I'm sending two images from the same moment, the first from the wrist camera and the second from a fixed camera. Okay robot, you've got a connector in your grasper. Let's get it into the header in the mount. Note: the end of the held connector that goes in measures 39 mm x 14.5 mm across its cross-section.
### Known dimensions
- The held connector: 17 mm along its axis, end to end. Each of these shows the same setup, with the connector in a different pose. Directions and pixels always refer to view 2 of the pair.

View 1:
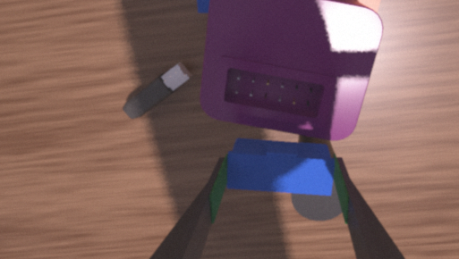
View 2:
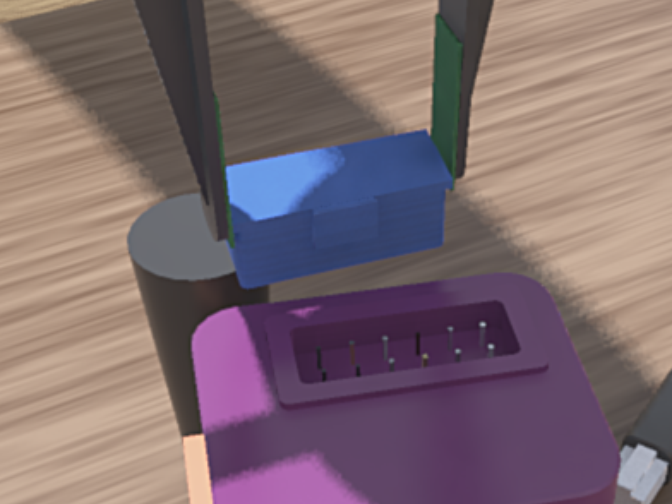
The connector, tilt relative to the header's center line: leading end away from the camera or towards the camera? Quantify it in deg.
Away, 5.4 degrees
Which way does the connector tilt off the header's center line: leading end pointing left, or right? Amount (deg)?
Left, 0.4 degrees
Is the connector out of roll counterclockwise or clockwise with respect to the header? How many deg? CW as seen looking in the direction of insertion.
Counterclockwise, 6.2 degrees
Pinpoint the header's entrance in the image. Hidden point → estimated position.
[404, 340]
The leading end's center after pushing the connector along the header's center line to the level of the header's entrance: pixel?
[335, 252]

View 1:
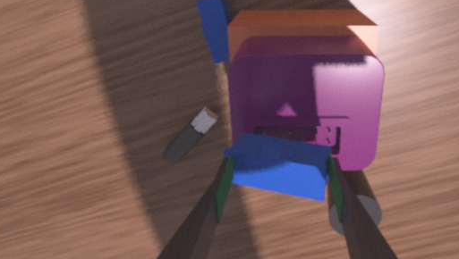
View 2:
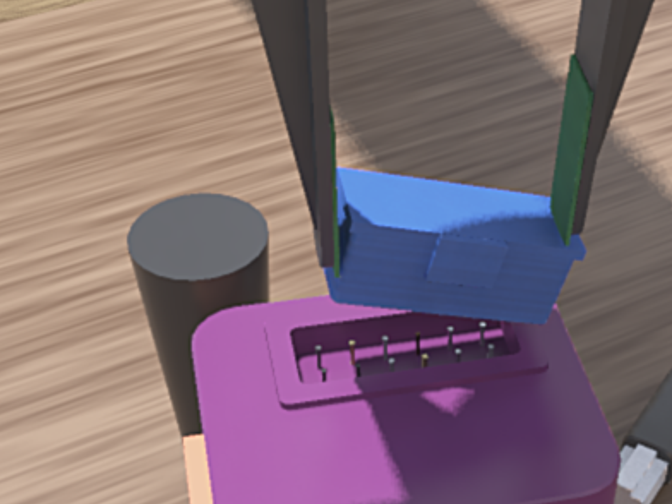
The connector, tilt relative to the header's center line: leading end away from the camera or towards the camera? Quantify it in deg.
Towards, 4.4 degrees
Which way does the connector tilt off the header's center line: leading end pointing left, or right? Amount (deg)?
Left, 16.1 degrees
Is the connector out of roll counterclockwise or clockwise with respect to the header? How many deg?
Clockwise, 0.8 degrees
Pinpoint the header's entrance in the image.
[404, 340]
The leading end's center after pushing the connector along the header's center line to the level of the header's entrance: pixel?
[433, 336]

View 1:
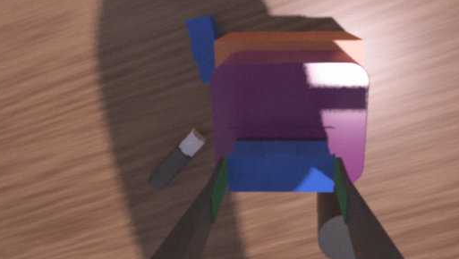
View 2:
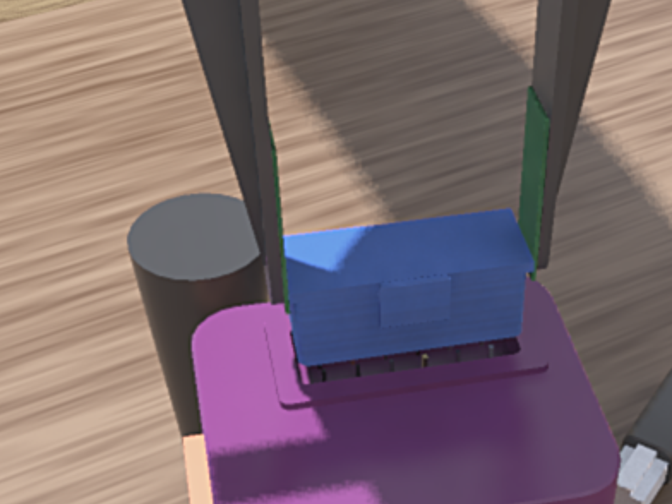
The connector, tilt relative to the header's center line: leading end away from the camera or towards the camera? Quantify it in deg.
0.0 degrees
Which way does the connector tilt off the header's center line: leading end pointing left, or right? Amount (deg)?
0.0 degrees
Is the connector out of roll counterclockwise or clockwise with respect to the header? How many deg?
0.0 degrees
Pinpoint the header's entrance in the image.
[404, 340]
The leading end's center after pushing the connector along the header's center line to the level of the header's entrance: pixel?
[404, 340]

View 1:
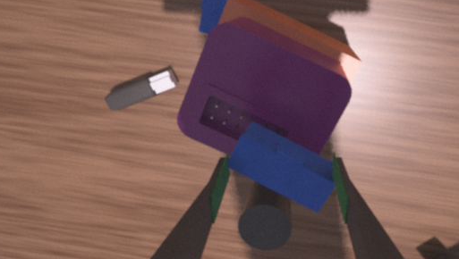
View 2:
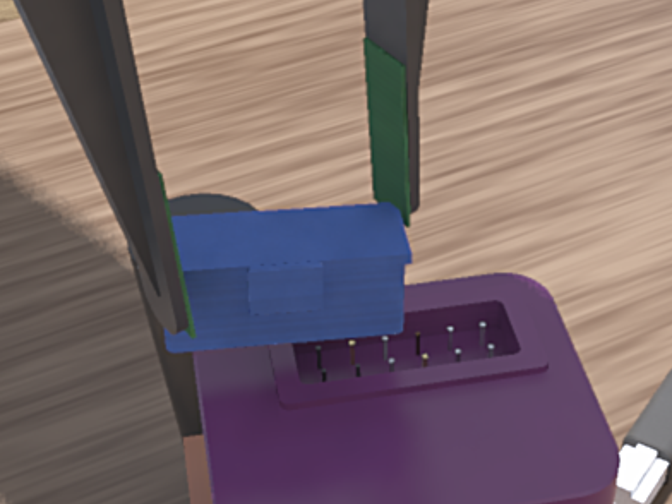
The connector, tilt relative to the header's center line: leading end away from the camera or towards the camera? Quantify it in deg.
Towards, 3.0 degrees
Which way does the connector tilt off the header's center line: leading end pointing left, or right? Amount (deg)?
Left, 2.0 degrees
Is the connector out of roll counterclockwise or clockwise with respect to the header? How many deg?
Clockwise, 2.0 degrees
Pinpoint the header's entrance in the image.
[404, 340]
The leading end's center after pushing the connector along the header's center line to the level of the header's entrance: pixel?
[286, 357]

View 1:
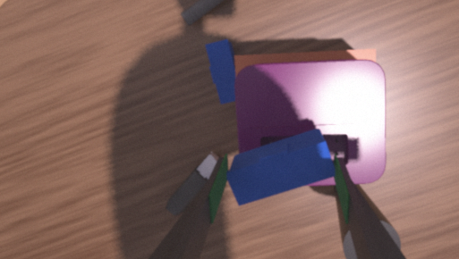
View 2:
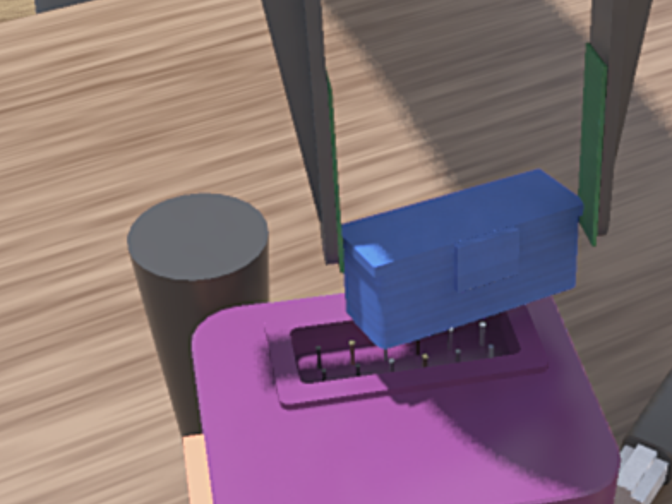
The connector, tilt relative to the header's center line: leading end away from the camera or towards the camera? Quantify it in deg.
Towards, 8.5 degrees
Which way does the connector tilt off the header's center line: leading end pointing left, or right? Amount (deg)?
Right, 1.9 degrees
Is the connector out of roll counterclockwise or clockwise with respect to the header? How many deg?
Counterclockwise, 16.8 degrees
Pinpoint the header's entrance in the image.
[404, 340]
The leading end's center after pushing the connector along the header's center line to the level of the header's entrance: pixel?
[461, 333]

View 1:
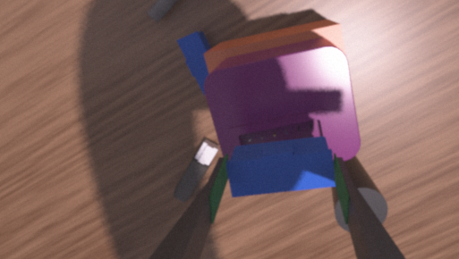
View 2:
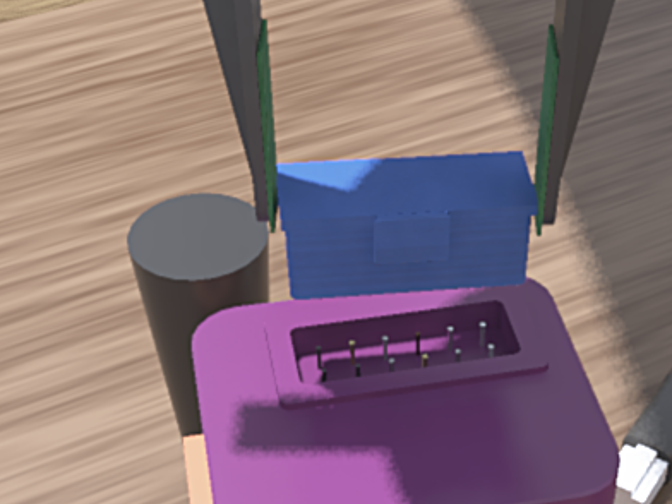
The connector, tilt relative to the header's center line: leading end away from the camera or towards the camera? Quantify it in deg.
Towards, 0.1 degrees
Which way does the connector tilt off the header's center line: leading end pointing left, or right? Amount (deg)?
Left, 0.7 degrees
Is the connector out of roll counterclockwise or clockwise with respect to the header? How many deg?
Clockwise, 4.7 degrees
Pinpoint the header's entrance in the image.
[404, 340]
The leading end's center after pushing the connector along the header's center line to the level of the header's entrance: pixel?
[405, 340]
